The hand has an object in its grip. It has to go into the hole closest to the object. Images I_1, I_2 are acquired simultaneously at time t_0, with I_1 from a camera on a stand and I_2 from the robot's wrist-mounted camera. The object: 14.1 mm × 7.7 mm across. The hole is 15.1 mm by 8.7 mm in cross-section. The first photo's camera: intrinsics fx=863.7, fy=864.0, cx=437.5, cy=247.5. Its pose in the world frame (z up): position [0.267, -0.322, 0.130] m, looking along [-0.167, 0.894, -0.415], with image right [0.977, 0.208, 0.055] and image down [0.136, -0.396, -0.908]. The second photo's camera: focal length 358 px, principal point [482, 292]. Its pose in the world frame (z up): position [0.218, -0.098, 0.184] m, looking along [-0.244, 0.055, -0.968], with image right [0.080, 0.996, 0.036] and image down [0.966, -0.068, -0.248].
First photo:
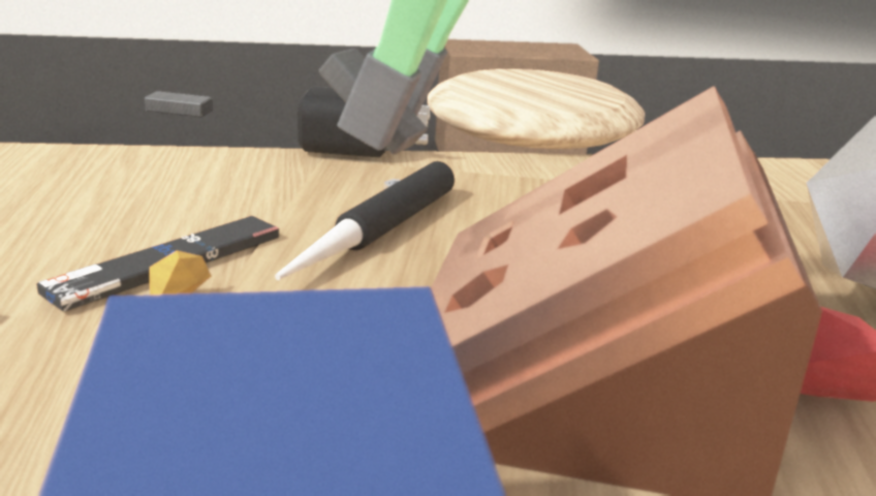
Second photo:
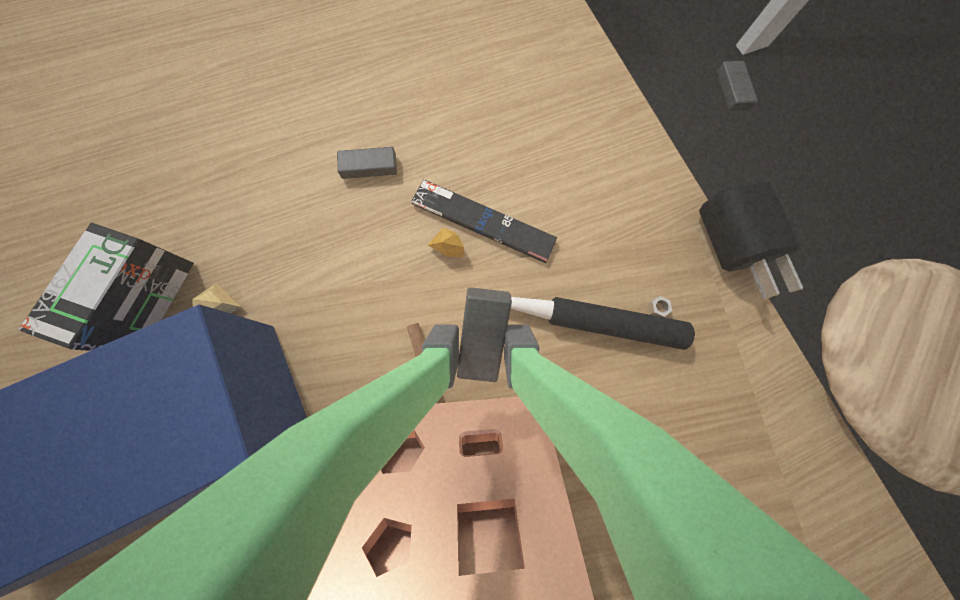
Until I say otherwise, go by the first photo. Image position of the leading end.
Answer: [411, 142]

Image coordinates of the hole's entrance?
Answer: [495, 238]

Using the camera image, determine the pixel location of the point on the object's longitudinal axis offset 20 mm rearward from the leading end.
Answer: [363, 89]

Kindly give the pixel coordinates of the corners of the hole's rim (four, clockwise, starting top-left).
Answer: [487, 235], [511, 222], [504, 242], [478, 256]

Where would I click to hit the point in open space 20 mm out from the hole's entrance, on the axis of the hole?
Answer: [456, 182]

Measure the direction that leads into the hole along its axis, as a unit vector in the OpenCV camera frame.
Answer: [0.56, 0.80, 0.22]

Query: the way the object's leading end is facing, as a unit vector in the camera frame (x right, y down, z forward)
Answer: [0.67, 0.74, -0.01]

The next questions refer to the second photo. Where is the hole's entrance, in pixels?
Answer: [480, 442]

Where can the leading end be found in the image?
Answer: [477, 374]

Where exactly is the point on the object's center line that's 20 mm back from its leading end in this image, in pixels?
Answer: [484, 325]

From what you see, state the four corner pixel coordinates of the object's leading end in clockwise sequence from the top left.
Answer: [459, 367], [495, 370], [495, 382], [458, 378]

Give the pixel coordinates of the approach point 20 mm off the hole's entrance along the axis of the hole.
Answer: [479, 413]

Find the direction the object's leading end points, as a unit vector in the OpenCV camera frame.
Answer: [-0.13, 0.90, 0.42]

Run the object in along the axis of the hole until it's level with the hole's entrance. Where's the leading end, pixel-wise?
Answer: [479, 432]

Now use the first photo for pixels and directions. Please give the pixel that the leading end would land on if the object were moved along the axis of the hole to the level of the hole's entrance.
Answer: [483, 245]

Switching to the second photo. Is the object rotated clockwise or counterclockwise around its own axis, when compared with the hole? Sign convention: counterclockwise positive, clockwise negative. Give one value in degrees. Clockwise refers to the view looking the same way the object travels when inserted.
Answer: -5

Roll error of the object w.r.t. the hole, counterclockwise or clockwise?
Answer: clockwise

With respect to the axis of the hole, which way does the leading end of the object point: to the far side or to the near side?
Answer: near side

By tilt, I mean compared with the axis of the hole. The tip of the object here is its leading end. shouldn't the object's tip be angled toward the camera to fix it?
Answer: no

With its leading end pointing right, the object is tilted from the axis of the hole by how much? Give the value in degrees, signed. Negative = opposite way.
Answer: -9

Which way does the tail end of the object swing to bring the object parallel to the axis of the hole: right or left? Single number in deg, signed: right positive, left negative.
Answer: -9

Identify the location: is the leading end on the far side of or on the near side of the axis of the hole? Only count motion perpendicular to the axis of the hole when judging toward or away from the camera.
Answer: far side

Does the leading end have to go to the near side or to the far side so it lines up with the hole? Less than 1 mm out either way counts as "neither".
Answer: near side

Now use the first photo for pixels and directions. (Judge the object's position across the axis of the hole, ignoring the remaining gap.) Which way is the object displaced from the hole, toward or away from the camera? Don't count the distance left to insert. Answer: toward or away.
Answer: away

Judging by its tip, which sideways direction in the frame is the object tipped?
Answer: Right
